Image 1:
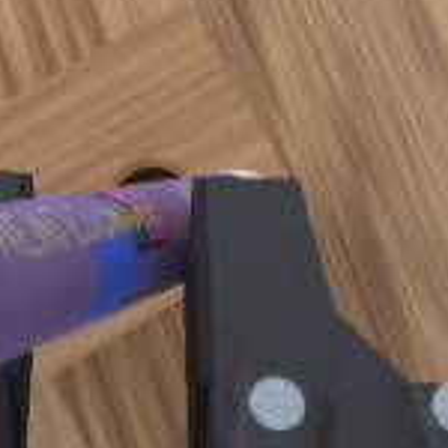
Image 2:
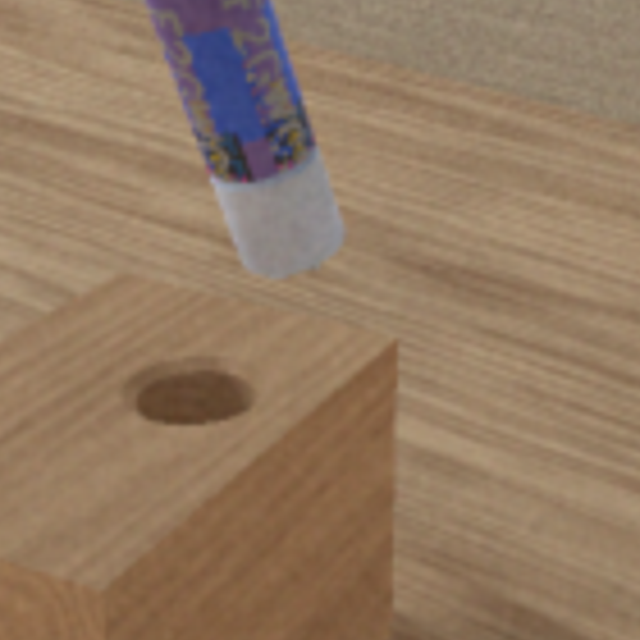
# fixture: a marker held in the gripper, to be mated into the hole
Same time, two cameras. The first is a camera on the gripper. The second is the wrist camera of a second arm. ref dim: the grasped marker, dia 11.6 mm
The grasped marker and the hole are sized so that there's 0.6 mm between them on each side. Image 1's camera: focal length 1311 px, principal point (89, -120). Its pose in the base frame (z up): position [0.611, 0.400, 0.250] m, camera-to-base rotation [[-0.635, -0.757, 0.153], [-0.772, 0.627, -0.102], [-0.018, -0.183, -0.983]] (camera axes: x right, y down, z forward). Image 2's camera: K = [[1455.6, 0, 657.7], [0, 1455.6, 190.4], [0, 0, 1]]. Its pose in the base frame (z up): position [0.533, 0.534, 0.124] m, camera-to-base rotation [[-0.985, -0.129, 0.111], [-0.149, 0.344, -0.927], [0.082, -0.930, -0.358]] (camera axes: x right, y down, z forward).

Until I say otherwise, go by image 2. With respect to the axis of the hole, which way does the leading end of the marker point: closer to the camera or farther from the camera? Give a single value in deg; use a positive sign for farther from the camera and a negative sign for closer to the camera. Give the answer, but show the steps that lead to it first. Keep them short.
If it were straight, the marker would be seen about 66° from end-on
It's seen about 59° from end-on
Its tail end leans 66 - 59 = 7° closer to the camera, so its leading end points farther from the camera
Answer: 7
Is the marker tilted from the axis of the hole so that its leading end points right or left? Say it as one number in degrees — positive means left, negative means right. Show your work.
Leading end at (296, 252)
20 mm back along its center line: (241, 96)
If it were straight, that would be at (294, 79)
The difference has a component of 53.8 px left
At about 9.87 px/mm, that's 53.8 / 9.87 = 5.5 mm
Its tail end leans asin(5.5 / 20) = 16° that way, so its leading end points right
Answer: -16
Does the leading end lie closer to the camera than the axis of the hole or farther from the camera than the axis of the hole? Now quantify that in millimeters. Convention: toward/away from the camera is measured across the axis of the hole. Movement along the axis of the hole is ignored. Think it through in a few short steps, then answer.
Leading end at (296, 252), hole at (196, 389)
Gap along the axis ≈ 13.0 mm
Pushed straight in, it lands at (297, 357)
Its miss has a component of 26.7 px farther from the camera
Scale that way ≈ 4.3 px/mm
Offset = 26.7 / 4.3 = 6.2 mm
Answer: farther, 6.2 mm
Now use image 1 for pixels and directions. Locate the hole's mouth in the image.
(153, 209)
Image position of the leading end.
(243, 211)
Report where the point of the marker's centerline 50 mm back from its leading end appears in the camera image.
(145, 238)
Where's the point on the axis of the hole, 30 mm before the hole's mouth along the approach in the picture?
(160, 224)
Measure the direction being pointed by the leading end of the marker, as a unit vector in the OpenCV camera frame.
[0.32, 0.18, 0.93]
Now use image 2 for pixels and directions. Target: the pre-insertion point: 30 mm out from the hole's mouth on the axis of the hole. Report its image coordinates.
(186, 127)
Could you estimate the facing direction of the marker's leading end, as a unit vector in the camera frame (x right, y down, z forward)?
[0.15, 0.83, 0.54]
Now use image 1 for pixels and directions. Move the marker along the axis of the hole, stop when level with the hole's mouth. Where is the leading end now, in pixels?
(235, 205)
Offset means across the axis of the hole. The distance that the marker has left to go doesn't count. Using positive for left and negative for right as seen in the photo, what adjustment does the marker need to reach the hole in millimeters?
+12.5 mm
